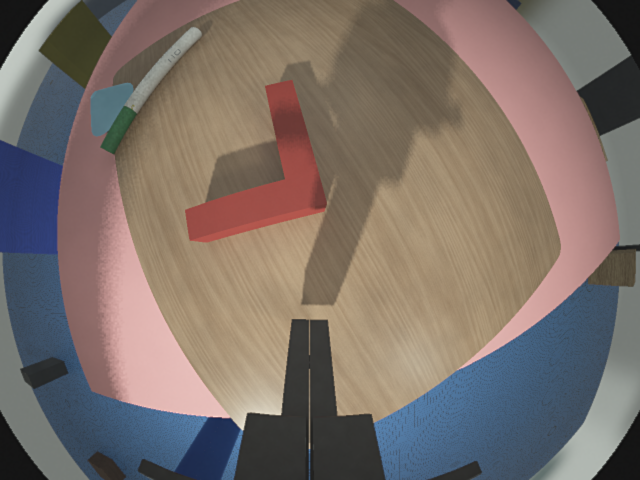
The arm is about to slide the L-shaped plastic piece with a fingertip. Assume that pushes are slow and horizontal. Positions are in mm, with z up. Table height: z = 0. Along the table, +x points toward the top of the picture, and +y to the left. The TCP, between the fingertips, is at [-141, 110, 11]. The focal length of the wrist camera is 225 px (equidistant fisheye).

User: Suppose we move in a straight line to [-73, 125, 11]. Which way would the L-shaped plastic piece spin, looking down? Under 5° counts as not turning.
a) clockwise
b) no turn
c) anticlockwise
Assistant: b

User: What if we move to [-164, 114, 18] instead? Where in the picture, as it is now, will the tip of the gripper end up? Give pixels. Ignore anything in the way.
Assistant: [302, 370]

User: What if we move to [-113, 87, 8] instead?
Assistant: [351, 275]
